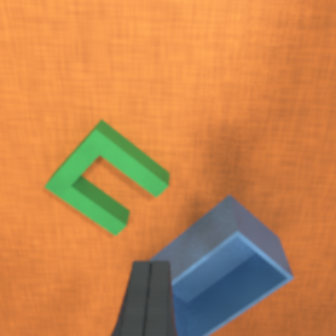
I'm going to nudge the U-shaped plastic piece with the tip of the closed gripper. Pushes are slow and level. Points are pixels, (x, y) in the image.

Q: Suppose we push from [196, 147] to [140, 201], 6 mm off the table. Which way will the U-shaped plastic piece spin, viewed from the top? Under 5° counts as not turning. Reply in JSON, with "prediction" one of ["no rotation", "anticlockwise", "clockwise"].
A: {"prediction": "clockwise"}
